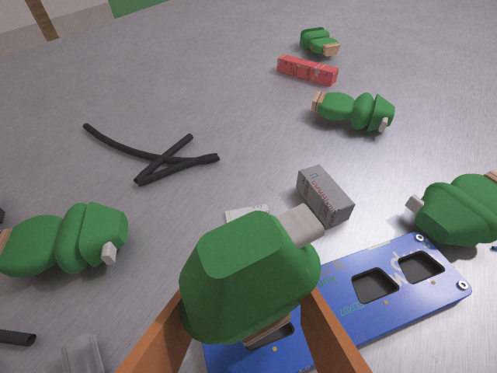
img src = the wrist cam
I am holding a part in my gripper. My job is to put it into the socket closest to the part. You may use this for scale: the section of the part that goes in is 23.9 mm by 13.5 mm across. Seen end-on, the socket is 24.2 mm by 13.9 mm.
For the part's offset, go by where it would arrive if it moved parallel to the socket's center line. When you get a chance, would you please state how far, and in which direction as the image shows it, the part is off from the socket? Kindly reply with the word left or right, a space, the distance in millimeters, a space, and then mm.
left 2 mm
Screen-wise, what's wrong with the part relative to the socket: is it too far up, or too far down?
It's too far down on the screen.
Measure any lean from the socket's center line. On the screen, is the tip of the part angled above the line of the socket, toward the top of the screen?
Yes
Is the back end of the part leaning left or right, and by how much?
Left, 5°
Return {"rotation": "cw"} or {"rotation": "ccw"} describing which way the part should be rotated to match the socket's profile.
{"rotation": "cw"}
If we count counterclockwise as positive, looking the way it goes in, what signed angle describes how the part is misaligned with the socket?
6°
